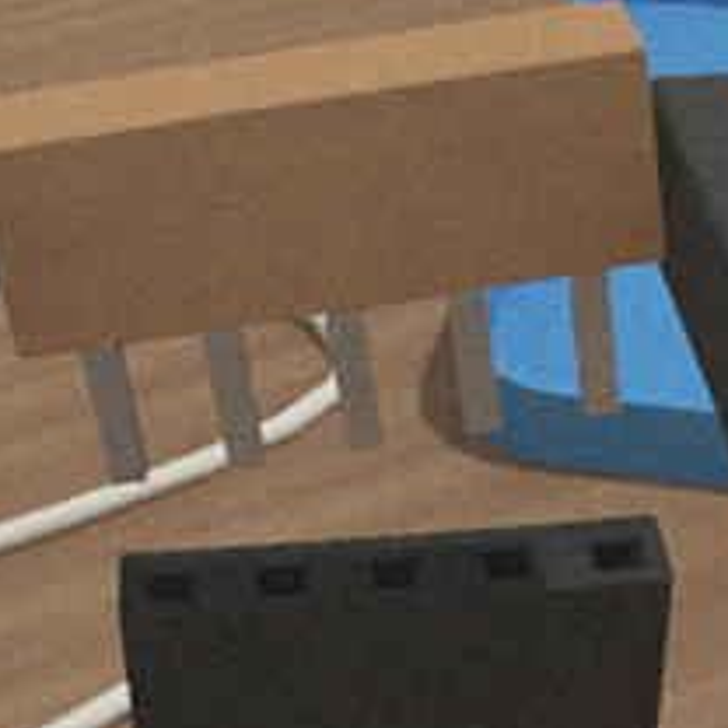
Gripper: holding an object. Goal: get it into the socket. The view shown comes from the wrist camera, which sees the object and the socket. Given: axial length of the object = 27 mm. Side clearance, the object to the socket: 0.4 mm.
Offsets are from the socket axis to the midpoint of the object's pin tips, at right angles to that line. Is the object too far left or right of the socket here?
left
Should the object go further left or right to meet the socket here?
right
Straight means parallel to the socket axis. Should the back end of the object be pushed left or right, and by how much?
Right, 7°
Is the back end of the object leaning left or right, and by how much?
Left, 7°
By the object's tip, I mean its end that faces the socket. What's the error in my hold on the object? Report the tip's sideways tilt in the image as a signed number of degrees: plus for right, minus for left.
7°
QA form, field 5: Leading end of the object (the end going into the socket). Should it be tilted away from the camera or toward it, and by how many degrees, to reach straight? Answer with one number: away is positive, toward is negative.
5°
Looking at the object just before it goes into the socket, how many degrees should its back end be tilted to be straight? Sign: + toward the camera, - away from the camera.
+5°
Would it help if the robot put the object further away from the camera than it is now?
Yes
